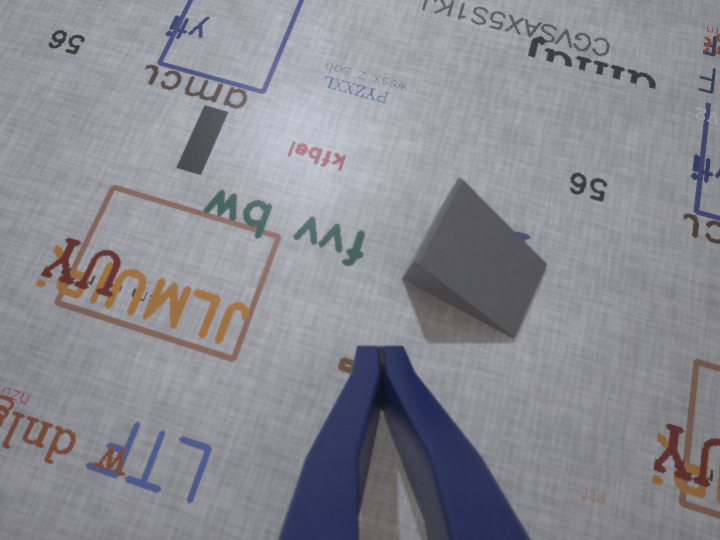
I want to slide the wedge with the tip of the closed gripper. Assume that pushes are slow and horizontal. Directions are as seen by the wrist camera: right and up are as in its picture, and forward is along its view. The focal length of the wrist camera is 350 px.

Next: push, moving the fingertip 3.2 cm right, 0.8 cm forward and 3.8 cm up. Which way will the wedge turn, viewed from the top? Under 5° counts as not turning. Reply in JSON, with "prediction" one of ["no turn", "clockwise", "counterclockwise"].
{"prediction": "no turn"}

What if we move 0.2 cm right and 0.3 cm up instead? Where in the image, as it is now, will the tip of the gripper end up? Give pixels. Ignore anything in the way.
(385, 360)
